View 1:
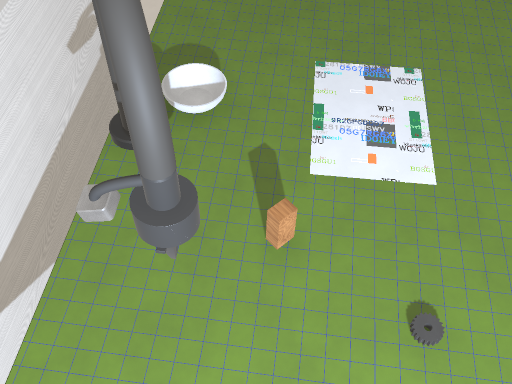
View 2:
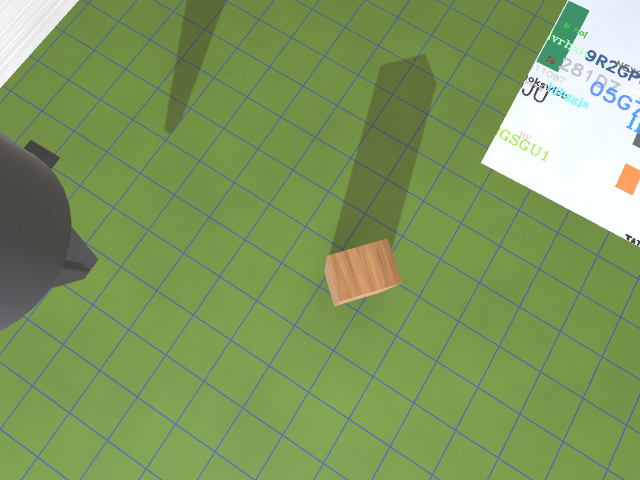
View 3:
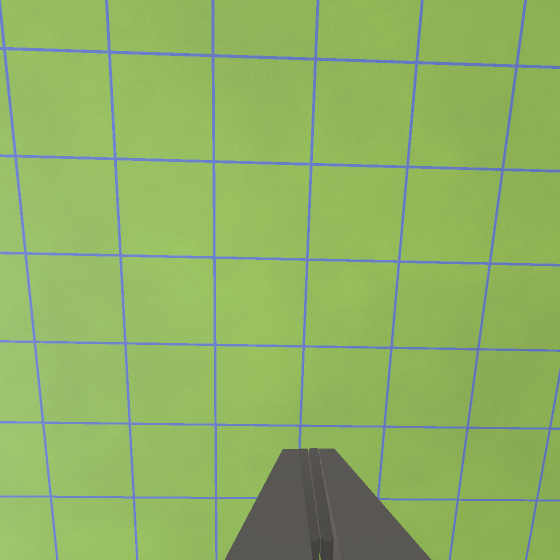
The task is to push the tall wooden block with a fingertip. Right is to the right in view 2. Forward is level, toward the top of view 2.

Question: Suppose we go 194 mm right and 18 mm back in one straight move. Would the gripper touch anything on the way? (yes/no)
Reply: yes
